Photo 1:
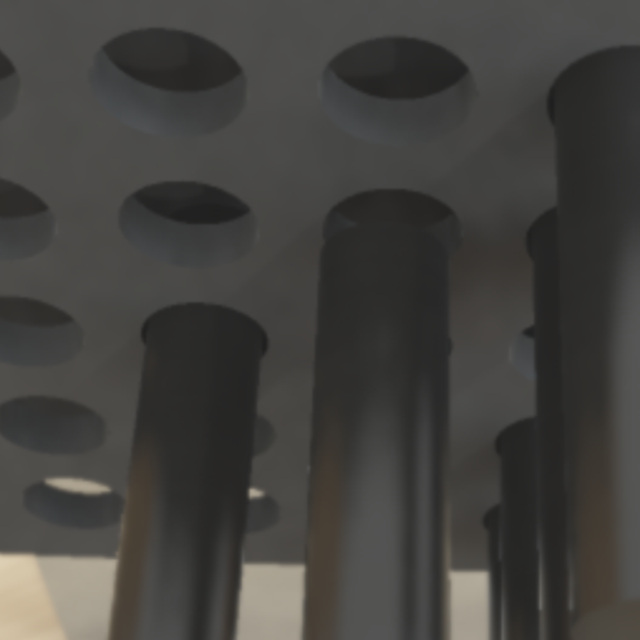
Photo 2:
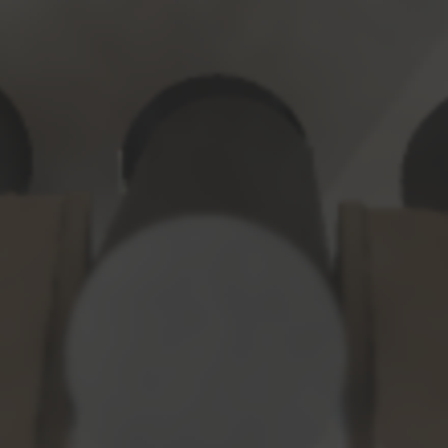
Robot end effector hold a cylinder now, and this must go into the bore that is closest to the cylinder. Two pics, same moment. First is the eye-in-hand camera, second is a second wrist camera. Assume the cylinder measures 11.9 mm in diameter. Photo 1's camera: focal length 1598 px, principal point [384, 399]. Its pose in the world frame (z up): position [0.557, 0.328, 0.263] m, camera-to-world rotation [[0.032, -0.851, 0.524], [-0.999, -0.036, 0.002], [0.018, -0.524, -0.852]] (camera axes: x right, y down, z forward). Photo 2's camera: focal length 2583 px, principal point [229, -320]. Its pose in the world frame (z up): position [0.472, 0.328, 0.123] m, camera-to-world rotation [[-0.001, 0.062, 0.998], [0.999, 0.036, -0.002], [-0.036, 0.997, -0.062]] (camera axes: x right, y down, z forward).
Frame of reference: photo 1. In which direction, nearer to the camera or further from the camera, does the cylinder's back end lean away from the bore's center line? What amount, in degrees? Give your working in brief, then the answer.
If it were straight, the cylinder would be seen about 53° from end-on
It's seen about 54° from end-on
Its back end leans 54 - 53 = 1° further from the camera, so its tip points nearer to the camera
Answer: 1° further
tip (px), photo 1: [384, 261]
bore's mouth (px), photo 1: [392, 233]
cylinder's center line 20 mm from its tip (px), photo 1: [379, 452]
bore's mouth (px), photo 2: [216, 172]
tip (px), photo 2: [226, 186]
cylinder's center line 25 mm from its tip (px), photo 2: [219, 239]
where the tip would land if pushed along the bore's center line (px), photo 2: [226, 179]
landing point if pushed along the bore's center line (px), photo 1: [385, 230]
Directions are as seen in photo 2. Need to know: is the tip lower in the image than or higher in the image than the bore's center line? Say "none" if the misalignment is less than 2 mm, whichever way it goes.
none
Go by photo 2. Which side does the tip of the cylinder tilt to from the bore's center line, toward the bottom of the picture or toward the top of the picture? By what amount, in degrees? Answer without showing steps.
1° down
